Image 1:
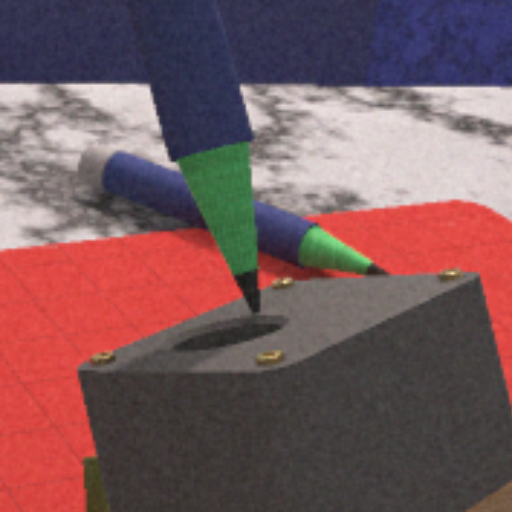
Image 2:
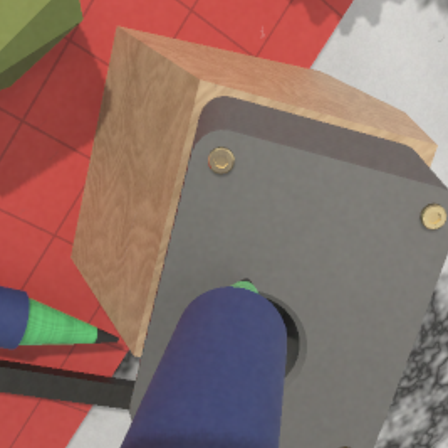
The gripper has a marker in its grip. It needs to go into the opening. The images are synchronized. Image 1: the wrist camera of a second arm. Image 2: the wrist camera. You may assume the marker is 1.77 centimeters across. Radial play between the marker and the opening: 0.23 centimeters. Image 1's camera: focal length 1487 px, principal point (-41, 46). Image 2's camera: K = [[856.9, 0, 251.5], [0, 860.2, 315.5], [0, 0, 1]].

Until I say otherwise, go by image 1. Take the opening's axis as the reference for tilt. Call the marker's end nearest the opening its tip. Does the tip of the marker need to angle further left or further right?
Further left
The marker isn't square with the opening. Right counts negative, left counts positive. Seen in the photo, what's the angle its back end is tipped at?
2°
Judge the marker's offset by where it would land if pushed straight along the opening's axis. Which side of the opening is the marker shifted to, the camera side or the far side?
The far side, 12.4 mm.
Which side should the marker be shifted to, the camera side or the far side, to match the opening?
The camera side, 12.4 mm.
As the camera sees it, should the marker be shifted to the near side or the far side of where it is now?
the near side
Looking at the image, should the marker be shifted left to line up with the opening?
Yes
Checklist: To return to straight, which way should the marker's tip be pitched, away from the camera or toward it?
The tip should be pitched 7° away from the camera.
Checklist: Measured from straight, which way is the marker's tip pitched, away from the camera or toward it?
The tip is pitched 7° toward the camera.
